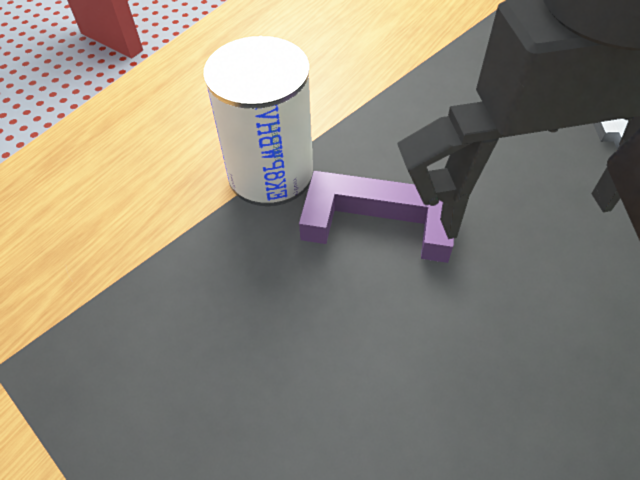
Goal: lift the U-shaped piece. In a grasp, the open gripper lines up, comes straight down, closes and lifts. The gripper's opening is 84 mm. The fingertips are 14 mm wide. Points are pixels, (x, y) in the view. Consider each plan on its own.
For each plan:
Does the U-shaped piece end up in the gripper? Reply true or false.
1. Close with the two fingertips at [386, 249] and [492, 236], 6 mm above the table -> true
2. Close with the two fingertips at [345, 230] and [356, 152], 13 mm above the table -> true
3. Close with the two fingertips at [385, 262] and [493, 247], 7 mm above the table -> true
